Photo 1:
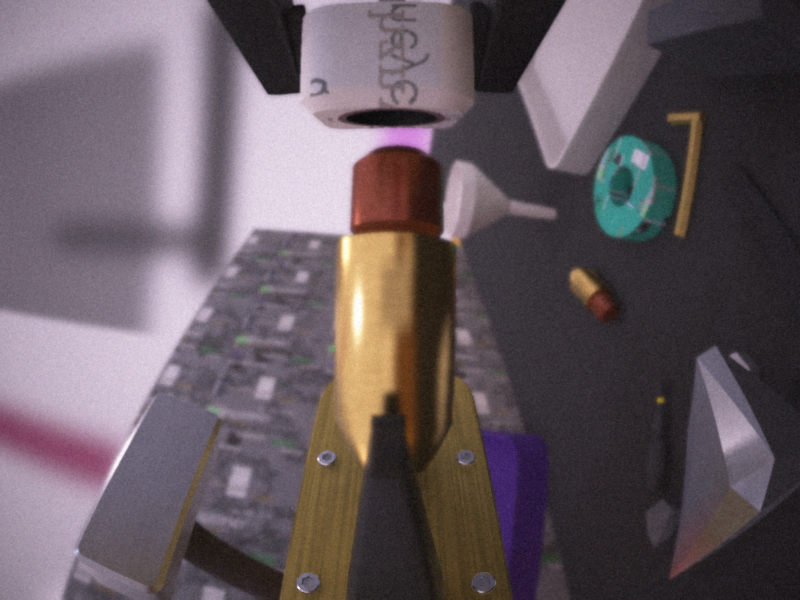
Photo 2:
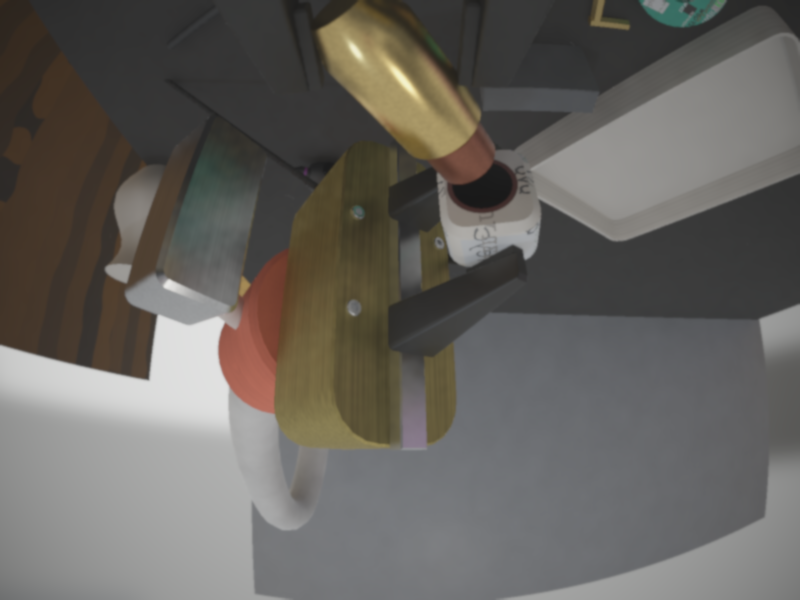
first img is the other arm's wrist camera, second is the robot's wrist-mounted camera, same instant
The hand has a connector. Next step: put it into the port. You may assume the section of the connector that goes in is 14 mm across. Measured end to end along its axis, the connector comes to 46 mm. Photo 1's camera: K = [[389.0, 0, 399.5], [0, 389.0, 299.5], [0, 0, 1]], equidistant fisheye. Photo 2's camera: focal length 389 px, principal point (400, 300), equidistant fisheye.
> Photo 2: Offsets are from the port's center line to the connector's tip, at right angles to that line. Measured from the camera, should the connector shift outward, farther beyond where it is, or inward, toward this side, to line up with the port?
Inward
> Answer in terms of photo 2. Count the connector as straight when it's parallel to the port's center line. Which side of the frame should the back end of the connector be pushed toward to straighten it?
Right
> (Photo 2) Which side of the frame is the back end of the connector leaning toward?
Left
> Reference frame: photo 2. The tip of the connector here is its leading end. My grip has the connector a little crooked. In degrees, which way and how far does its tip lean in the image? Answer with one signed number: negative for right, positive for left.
-19°
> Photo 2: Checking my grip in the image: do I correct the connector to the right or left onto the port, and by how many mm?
Right, 2.2 mm
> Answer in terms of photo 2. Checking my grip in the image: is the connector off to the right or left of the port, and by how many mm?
Left, 2.2 mm
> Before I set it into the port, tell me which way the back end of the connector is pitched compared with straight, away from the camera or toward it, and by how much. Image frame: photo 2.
Toward the camera by 2°
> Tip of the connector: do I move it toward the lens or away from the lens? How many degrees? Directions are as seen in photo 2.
Toward the lens, 2°
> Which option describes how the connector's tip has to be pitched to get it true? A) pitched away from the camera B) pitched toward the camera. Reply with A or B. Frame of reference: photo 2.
B
